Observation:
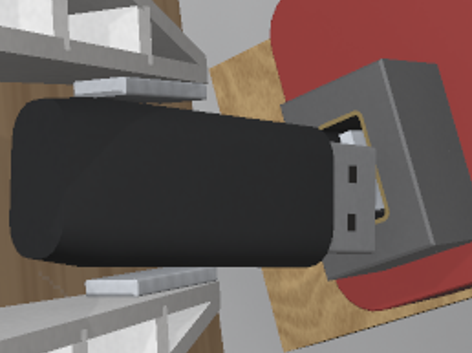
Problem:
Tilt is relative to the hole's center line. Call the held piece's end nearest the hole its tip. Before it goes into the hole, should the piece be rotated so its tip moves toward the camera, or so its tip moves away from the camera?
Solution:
It should be rotated so its tip moves away from the camera.
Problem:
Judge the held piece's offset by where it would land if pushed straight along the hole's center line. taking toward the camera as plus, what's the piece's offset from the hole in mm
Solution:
+1.5 mm
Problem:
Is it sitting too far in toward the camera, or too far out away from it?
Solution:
Too far in toward the camera
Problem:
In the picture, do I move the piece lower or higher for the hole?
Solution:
Move it higher in the picture.
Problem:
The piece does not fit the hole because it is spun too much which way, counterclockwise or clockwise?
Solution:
clockwise
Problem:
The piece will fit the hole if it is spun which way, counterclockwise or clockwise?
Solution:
counterclockwise
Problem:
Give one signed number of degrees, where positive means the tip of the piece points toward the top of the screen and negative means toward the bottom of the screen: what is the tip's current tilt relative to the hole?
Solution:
-6
